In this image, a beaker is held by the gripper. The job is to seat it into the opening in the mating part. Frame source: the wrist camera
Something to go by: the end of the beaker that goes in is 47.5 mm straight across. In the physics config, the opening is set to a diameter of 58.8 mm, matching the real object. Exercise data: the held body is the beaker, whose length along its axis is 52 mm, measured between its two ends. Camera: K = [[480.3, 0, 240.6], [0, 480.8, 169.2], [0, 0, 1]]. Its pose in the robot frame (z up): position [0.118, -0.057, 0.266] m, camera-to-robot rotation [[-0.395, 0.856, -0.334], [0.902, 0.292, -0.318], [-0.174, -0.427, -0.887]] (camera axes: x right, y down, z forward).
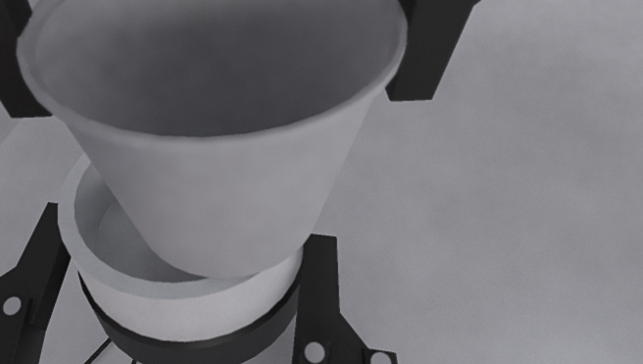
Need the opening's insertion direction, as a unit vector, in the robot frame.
[0.33, 0.00, -0.94]
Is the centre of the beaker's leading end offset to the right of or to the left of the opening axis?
Right
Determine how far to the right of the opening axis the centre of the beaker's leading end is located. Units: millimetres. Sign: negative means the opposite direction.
11
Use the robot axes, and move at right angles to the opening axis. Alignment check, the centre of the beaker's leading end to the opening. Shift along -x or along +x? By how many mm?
0 mm
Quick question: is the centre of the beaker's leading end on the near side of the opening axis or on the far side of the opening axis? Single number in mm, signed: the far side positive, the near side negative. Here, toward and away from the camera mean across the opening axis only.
-7
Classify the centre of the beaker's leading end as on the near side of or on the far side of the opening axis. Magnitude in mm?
Near side, 7 mm
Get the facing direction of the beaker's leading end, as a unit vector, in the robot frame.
[0.33, 0.00, -0.94]
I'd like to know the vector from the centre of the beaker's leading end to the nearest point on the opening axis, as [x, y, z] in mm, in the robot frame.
[0.3, -12.8, 0.1]
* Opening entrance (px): (184, 186)
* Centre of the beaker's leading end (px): (227, 197)
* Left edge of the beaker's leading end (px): (135, 210)
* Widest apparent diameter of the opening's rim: 220 px
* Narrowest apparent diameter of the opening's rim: 165 px
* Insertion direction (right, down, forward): [0.04, 0.68, 0.73]
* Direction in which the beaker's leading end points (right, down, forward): [0.03, 0.68, 0.73]
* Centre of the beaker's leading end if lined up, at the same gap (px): (184, 183)
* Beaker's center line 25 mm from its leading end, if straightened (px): (220, 126)
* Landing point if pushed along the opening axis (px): (227, 200)
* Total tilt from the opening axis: 0°
